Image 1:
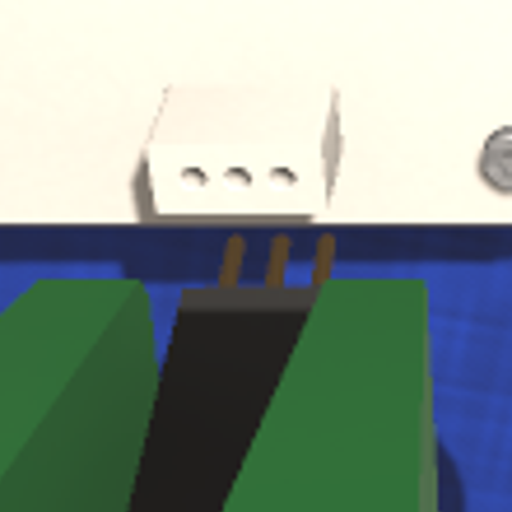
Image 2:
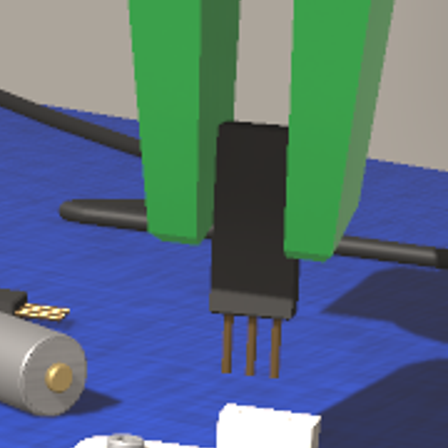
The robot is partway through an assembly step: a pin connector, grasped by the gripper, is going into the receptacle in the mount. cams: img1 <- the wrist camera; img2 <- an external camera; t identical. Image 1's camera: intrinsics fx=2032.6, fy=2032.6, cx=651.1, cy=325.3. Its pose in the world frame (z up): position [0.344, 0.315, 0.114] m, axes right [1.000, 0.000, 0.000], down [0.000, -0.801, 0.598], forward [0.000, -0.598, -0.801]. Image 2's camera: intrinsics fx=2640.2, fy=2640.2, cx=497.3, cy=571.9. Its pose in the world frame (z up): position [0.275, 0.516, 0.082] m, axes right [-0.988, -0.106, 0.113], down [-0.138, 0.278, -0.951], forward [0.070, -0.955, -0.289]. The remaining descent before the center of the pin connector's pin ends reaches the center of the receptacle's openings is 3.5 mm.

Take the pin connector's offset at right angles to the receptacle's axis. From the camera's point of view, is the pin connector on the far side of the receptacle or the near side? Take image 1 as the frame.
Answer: The far side
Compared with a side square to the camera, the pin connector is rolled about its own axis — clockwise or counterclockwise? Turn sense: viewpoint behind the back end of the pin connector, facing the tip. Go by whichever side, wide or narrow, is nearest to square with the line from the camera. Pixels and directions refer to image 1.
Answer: Counterclockwise
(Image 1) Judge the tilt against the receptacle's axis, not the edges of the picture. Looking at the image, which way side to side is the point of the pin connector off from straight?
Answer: Left
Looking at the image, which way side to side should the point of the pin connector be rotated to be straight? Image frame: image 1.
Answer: Right
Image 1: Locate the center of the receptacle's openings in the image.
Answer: [237, 179]
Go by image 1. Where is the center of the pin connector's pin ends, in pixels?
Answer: [281, 242]
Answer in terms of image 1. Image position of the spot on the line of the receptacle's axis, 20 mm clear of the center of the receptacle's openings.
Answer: [171, 398]
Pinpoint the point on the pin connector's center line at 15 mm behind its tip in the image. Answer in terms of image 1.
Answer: [249, 409]
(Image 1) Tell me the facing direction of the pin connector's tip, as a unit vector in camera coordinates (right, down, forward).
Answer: [-0.04, -0.60, 0.80]
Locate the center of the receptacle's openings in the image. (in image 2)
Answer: [270, 415]
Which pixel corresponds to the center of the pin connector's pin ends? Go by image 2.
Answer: [250, 375]
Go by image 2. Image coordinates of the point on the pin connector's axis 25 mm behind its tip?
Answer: [262, 134]
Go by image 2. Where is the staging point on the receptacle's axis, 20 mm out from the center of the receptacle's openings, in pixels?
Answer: [287, 225]
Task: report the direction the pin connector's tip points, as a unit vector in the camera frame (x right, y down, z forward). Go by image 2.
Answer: [-0.08, 0.96, 0.29]
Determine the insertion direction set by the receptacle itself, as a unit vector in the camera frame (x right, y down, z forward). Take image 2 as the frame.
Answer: [-0.11, 0.95, 0.29]
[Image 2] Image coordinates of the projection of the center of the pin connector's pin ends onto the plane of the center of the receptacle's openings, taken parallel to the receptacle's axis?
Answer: [247, 407]
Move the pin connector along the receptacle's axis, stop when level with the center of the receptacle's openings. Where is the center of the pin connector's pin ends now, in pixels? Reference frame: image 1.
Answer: [290, 207]
